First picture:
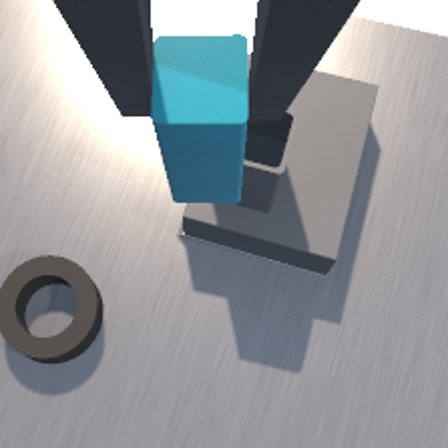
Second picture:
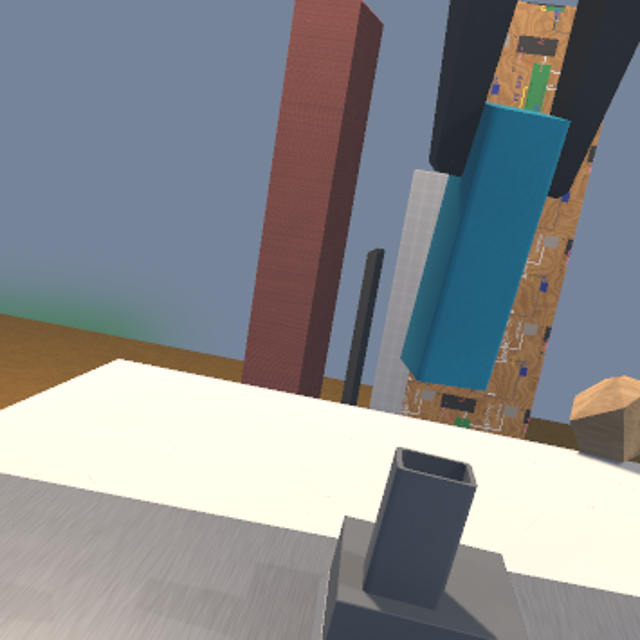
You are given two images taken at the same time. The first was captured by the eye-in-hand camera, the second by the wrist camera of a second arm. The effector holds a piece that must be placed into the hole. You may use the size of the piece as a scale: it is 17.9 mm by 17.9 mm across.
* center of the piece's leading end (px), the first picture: [206, 170]
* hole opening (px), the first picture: [256, 133]
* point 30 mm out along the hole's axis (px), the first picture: [265, 88]
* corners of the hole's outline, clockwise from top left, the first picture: [235, 99], [294, 114], [279, 169], [218, 152]
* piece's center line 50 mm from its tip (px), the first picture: [201, 101]
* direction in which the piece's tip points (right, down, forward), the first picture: [0.12, 0.26, 0.96]
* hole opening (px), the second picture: [435, 465]
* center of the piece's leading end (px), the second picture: [442, 373]
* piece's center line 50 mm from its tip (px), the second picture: [502, 165]
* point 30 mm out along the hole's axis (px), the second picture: [465, 364]
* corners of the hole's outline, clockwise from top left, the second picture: [401, 448], [466, 464], [471, 484], [402, 467]
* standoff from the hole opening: 31.3 mm
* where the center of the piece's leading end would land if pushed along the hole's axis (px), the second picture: [408, 490]
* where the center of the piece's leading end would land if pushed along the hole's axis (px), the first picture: [205, 208]
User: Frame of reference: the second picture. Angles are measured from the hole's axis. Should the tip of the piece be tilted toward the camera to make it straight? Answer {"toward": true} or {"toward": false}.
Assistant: {"toward": true}
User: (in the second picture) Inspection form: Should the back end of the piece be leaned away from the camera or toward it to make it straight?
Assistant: The back end should be leaned 6° away from the camera.
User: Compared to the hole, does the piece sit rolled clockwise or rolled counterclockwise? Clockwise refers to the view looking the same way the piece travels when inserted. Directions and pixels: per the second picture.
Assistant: counterclockwise
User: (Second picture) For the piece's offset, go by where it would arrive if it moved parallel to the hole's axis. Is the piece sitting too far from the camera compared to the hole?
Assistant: No
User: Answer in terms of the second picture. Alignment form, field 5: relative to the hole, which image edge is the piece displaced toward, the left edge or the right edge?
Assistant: Left edge
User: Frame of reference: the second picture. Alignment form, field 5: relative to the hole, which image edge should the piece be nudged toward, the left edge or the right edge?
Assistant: Right edge
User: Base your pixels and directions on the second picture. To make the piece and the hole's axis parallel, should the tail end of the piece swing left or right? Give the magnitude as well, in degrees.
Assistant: 0°
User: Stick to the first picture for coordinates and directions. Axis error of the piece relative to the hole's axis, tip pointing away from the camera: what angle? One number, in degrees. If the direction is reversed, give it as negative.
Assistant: +6
